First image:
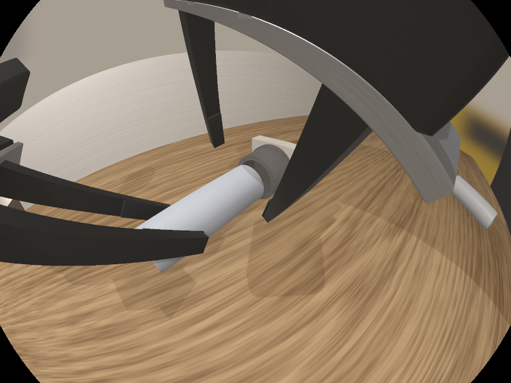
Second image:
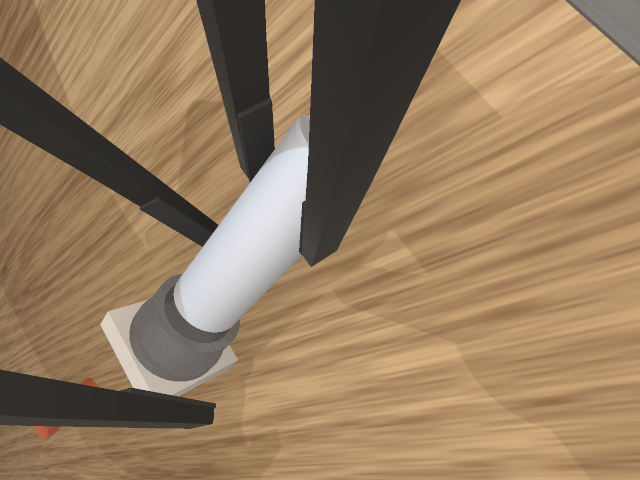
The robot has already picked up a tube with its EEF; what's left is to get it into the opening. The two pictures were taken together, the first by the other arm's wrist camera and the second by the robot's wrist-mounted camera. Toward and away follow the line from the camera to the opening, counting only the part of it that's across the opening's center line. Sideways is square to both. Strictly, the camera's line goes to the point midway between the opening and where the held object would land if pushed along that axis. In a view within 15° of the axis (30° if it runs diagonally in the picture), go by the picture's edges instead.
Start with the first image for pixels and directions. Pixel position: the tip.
(248, 182)
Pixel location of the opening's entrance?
(255, 178)
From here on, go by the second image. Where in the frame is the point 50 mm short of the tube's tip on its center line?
(267, 231)
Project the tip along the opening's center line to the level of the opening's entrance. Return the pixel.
(200, 310)
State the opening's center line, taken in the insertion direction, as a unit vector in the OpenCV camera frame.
[-0.59, 0.60, 0.54]
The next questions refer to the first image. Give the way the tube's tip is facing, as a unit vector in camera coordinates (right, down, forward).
[0.63, -0.46, 0.63]
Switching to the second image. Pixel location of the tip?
(208, 300)
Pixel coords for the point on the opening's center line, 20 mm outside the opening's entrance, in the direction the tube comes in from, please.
(220, 286)
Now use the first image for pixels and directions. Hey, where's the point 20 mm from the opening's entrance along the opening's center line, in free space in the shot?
(238, 188)
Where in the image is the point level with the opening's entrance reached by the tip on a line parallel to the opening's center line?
(255, 178)
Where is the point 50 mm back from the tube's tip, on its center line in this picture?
(199, 215)
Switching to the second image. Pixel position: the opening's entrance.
(199, 310)
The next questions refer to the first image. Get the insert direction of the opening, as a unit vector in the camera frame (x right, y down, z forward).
[0.62, -0.47, 0.63]
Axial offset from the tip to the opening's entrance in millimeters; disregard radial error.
9 mm
